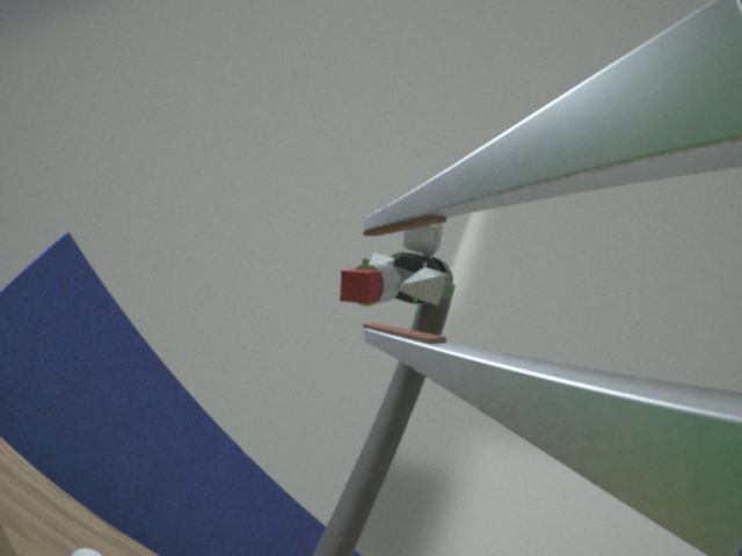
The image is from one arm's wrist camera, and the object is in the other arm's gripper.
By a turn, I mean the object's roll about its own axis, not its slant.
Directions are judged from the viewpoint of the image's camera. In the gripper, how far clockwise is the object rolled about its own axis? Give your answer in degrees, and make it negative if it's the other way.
-12
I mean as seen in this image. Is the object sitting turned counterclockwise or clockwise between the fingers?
counterclockwise
